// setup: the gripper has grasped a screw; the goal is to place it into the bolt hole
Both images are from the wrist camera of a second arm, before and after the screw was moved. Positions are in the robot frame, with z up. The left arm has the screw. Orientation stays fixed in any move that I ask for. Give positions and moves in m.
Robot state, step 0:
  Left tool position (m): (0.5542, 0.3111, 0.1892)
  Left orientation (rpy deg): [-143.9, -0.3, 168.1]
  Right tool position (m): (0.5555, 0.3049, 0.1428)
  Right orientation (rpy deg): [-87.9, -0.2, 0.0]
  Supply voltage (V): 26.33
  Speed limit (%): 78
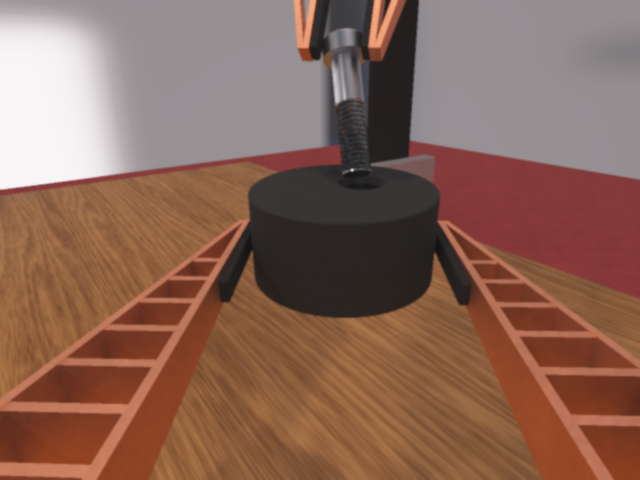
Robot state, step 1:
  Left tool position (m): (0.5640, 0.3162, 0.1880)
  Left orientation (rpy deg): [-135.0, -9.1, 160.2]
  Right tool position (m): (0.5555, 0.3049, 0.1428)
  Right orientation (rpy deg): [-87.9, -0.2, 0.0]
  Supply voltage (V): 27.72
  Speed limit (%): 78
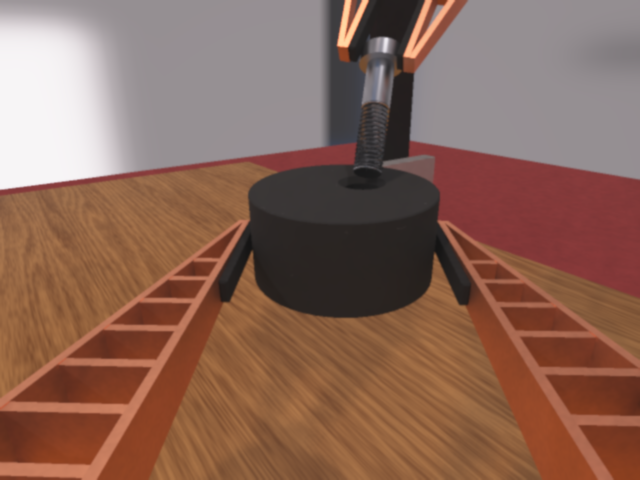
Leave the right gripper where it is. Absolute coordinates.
(0.5555, 0.3049, 0.1428)
